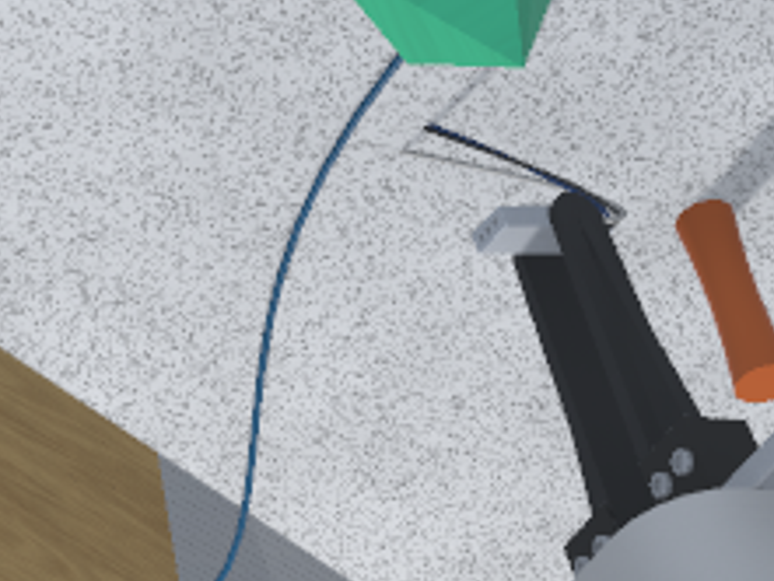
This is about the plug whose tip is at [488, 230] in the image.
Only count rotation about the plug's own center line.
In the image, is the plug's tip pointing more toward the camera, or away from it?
Toward
